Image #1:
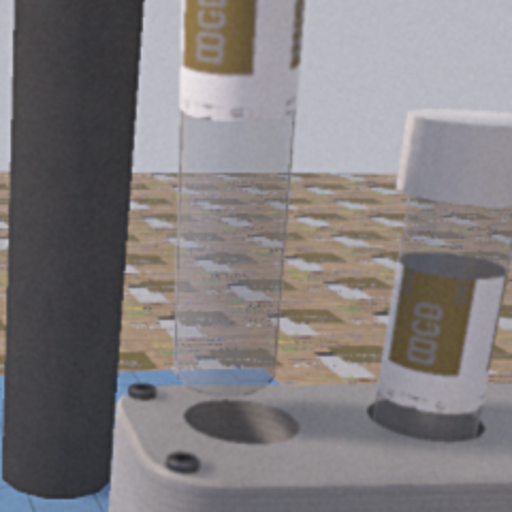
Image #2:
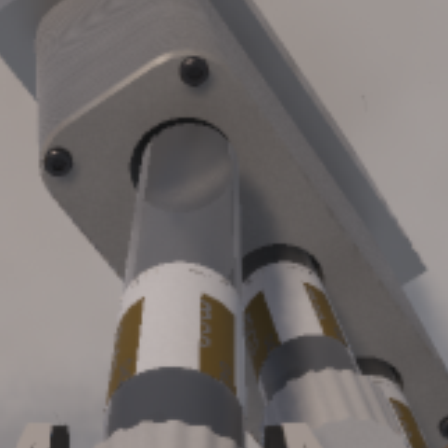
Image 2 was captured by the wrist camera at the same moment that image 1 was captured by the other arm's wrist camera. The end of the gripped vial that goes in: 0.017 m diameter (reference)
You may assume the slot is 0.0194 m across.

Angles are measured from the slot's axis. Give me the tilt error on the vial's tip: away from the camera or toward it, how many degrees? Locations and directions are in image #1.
Away from the camera, 9°
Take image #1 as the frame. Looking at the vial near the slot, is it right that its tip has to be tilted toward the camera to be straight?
Yes
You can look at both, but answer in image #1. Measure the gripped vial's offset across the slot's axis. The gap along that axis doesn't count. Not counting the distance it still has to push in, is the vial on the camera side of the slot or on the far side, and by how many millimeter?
On the far side, 1.3 mm.
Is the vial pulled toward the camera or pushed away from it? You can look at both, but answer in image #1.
pushed
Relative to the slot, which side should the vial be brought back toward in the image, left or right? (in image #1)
Right
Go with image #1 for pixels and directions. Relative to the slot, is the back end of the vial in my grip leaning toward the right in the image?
No
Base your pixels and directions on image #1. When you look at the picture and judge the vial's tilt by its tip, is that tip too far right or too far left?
The tip is too far right.
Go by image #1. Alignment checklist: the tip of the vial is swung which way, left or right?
right
